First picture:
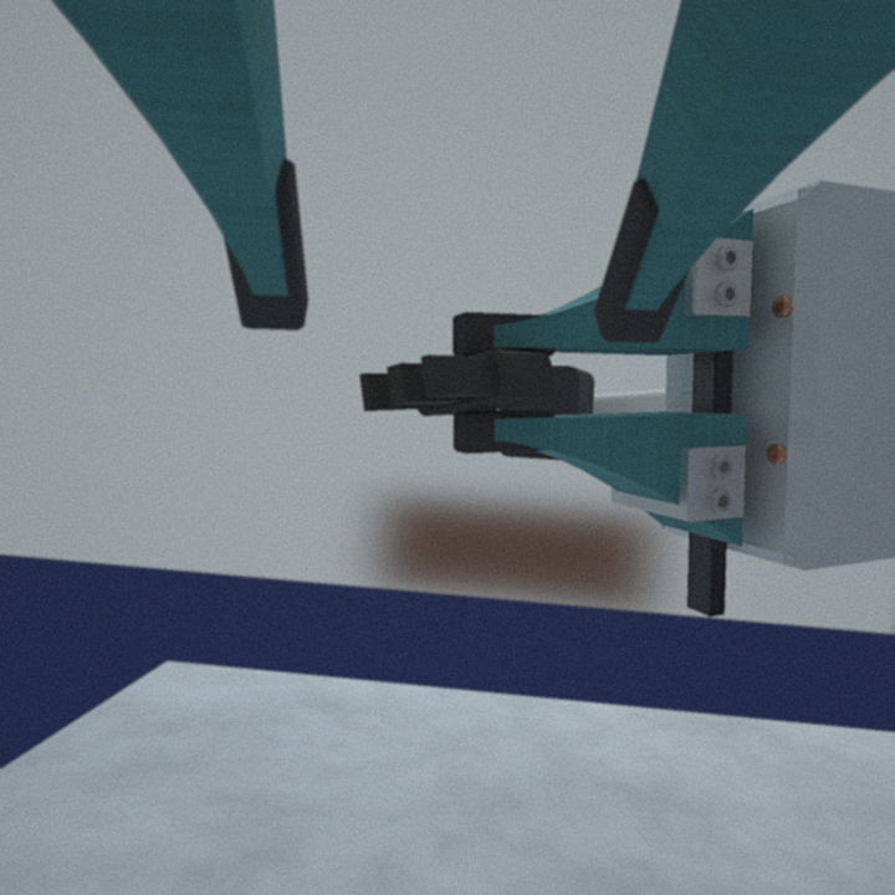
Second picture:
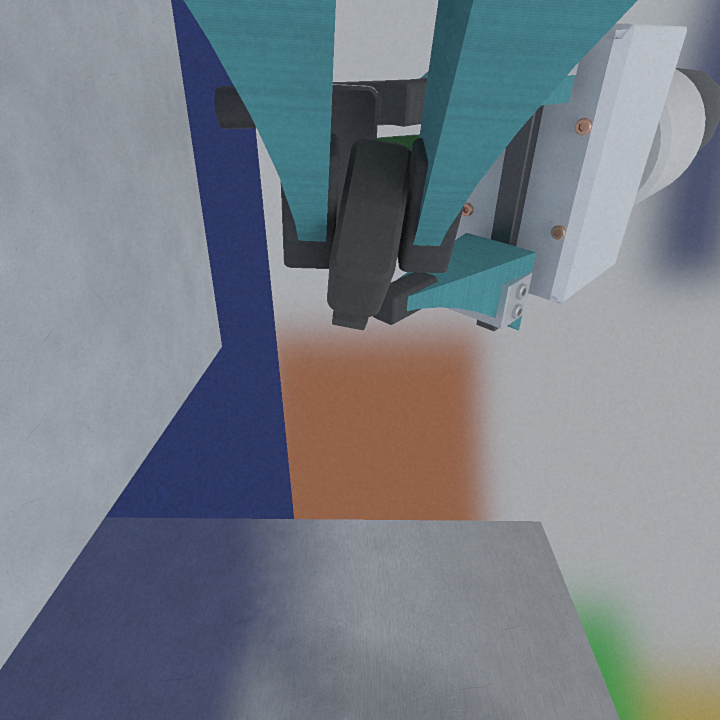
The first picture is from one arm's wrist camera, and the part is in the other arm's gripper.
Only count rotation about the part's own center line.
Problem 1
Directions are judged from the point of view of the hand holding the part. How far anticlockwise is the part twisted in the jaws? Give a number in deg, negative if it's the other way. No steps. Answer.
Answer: -9

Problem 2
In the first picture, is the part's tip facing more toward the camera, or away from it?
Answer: Toward

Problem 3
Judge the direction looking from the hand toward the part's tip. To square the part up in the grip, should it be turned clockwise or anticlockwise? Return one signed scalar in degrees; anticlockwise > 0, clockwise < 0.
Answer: 9

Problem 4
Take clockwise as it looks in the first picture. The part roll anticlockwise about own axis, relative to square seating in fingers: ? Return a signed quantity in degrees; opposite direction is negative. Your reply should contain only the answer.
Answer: 9

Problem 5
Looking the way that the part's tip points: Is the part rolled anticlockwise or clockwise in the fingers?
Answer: Clockwise
